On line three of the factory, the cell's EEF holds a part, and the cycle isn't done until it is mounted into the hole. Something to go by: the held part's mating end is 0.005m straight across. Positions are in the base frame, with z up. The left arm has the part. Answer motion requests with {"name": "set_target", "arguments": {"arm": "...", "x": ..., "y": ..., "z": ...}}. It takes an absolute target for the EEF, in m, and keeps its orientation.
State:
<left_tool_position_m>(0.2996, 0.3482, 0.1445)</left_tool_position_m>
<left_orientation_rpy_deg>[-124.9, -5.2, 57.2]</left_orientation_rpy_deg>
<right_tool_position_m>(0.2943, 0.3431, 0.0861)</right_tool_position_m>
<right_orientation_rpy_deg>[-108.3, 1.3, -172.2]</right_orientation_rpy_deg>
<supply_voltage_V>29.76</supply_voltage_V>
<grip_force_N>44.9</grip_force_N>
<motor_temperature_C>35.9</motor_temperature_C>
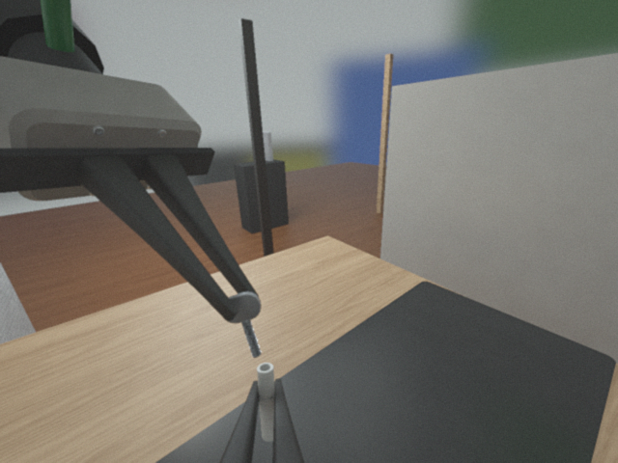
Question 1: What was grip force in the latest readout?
44.9 N
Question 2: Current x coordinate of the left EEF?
0.2996
